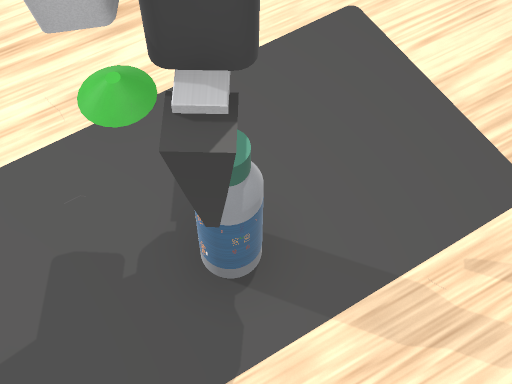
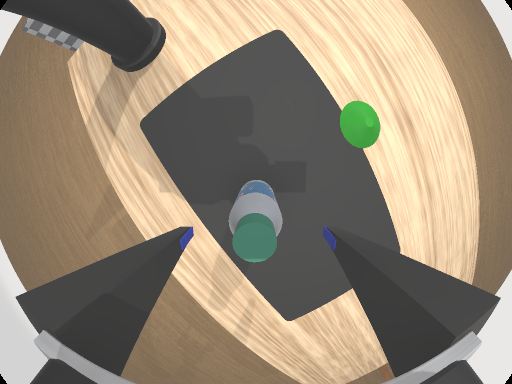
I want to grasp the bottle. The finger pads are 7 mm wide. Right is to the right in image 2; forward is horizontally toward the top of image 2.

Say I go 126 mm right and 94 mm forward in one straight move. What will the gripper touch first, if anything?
Nothing
